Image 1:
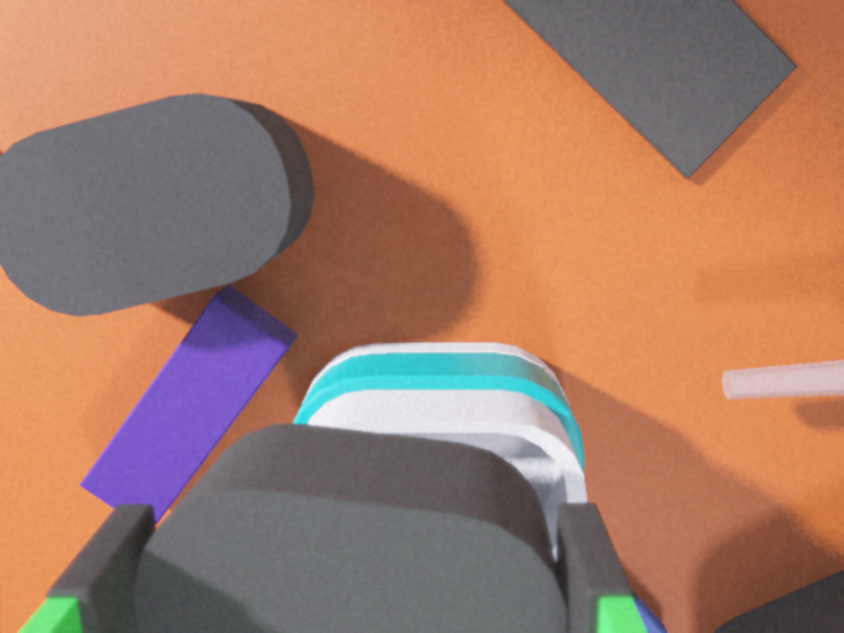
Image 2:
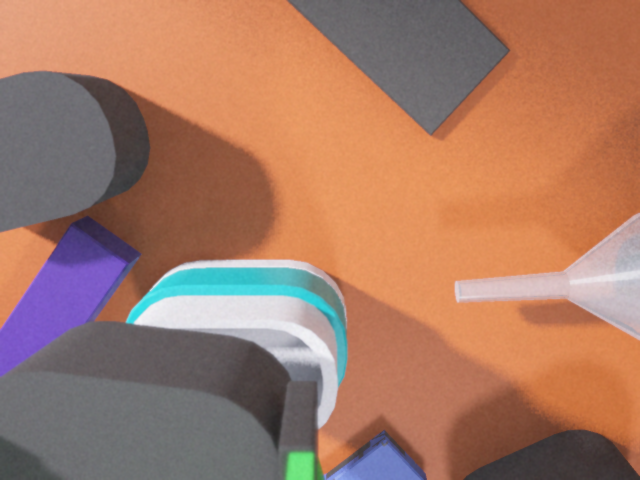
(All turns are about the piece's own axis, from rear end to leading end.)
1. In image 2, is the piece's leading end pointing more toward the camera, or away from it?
Away
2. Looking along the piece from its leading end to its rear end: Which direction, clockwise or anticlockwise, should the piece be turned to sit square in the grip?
Clockwise
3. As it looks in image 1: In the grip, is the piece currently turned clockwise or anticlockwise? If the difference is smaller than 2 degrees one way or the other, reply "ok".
Clockwise
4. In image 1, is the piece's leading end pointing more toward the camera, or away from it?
Away
